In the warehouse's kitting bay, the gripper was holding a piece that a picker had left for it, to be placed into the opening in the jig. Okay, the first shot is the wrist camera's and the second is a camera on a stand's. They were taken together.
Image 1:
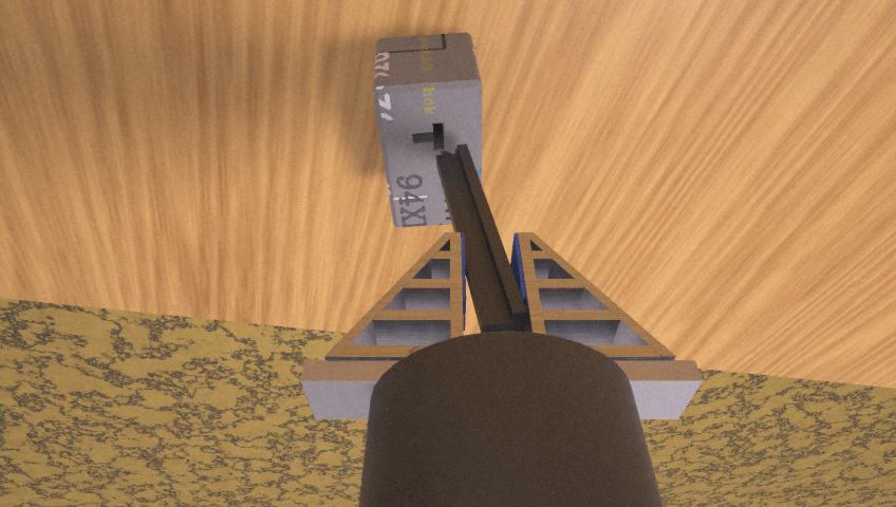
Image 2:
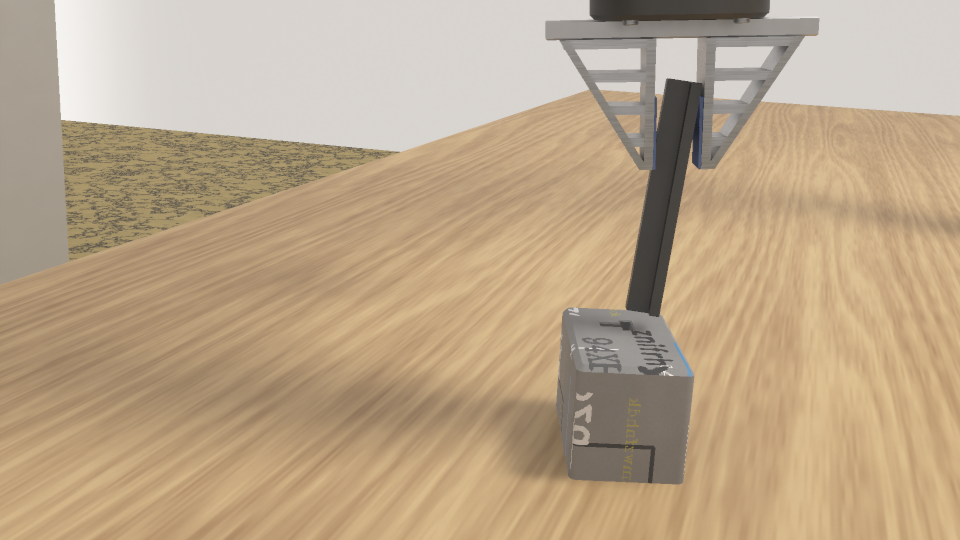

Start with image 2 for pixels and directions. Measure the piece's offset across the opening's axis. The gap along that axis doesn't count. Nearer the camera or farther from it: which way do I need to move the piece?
Farther from it.
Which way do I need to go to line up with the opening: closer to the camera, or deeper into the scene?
Deeper into the scene.
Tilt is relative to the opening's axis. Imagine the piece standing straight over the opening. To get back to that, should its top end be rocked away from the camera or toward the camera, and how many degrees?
Toward the camera, 4 degrees.
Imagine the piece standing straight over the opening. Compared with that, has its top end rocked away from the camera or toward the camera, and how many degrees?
Away from the camera, 4 degrees.
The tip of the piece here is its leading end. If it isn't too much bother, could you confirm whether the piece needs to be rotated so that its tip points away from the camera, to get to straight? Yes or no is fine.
Yes
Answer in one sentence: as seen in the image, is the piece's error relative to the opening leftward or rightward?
Its error is rightward.
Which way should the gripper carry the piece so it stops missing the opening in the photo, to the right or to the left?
It should carry it to the left.
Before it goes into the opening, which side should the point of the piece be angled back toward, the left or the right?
It should be angled back toward the right.
